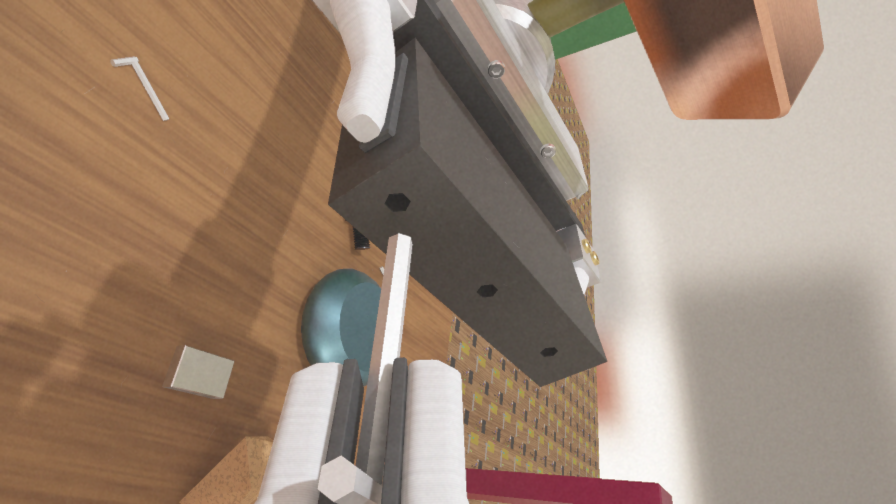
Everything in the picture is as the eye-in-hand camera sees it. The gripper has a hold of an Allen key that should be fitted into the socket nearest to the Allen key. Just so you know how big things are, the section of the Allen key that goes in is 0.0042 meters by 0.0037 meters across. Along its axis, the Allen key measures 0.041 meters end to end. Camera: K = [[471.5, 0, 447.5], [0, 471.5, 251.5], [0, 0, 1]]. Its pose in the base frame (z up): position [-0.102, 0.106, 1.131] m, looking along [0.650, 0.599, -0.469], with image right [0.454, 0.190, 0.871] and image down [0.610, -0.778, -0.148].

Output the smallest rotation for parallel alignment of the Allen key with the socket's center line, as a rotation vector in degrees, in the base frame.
[-11, -2, -7]
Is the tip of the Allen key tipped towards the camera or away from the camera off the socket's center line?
towards
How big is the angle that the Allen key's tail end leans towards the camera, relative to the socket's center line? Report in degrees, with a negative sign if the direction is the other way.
-12
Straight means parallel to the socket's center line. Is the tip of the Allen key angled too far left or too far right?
Too far right
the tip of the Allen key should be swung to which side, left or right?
left
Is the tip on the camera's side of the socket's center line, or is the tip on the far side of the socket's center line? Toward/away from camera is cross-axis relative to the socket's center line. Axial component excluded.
far side
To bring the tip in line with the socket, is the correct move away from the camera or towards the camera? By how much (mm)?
towards, 0.9 mm
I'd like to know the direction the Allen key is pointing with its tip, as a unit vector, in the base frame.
[-0.12, 0.99, -0.09]
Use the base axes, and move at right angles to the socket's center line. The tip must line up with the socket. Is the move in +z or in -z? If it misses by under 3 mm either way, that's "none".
none
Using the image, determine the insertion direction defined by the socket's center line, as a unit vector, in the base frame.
[0.00, 0.96, -0.29]
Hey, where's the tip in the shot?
x=400, y=239
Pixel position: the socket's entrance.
x=397, y=202
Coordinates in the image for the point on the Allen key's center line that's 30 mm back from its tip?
x=377, y=421
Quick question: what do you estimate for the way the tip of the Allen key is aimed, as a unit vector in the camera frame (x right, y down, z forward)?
[0.05, -0.83, 0.55]
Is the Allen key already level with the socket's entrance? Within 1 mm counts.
no
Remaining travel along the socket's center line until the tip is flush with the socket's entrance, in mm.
9.0 mm
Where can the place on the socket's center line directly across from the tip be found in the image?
x=397, y=236
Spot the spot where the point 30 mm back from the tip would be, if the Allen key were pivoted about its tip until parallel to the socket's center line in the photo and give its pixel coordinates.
x=400, y=403
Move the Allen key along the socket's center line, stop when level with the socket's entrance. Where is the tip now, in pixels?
x=401, y=206
